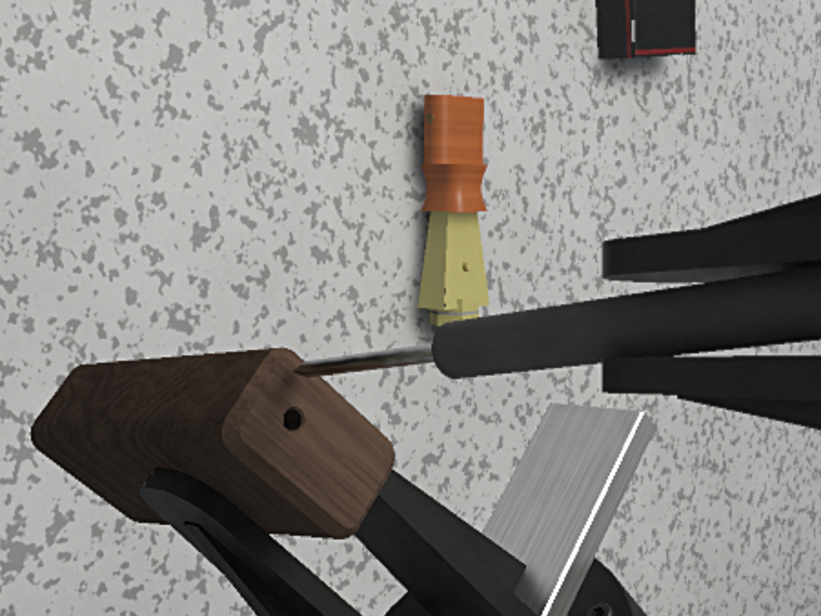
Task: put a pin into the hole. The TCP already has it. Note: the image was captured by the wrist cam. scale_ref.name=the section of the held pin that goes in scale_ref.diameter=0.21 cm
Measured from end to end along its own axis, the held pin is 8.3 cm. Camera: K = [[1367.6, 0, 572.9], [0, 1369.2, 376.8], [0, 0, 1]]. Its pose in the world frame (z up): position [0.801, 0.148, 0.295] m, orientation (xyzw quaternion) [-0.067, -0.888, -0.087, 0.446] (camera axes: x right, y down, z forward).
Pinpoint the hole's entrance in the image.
(293, 420)
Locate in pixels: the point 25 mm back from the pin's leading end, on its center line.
(420, 354)
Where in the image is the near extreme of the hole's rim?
(284, 420)
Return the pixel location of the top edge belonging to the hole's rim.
(293, 409)
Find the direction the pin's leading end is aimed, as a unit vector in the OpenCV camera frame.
[-0.71, 0.07, 0.70]
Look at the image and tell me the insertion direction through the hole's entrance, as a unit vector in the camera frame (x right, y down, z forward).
[-0.72, 0.03, 0.70]
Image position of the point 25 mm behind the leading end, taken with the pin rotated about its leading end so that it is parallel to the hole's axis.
(422, 363)
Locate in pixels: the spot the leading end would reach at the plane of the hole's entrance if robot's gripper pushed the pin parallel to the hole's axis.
(293, 371)
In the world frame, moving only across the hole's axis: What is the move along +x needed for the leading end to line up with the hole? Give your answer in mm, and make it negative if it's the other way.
+1.3
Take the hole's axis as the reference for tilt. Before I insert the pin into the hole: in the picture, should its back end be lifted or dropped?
Dropped
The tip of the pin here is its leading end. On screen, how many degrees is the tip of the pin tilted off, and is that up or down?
2°, down
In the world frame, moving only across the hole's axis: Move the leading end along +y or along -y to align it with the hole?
+y
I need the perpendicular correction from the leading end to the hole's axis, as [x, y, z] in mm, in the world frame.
[1.3, 5.9, 0.8]
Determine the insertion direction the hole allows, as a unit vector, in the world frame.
[-0.11, 0.15, -0.98]
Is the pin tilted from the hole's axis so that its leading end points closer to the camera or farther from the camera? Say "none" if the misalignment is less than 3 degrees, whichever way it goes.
none
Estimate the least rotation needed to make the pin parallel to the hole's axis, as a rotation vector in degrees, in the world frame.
[-2, 0, 0]
